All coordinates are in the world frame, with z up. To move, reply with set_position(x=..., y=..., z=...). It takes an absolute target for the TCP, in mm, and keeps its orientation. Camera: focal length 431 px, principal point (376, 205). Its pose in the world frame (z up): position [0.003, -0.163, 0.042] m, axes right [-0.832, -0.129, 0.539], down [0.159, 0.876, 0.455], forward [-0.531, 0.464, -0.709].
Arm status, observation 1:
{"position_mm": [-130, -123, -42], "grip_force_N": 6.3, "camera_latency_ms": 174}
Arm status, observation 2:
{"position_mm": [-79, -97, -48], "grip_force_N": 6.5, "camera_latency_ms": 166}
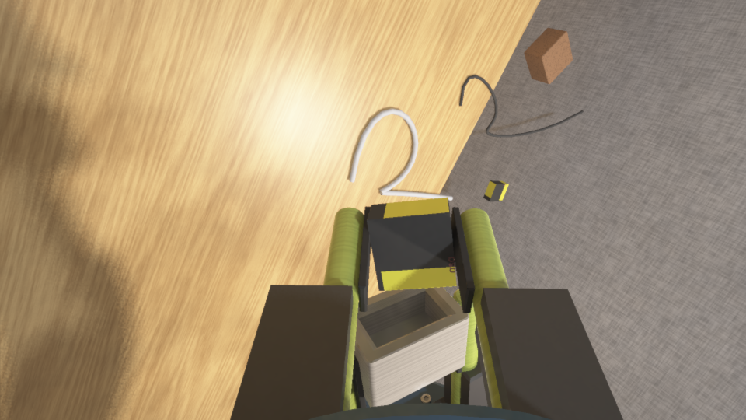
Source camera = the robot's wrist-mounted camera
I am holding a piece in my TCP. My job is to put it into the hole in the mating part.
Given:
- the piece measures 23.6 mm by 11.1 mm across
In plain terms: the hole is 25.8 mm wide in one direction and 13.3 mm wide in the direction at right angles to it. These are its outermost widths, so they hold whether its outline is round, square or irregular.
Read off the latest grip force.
6.5 N

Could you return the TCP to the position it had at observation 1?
set_position(x=-130, y=-123, z=-42)

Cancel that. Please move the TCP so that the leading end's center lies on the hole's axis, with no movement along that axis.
set_position(x=-73, y=-96, z=-48)
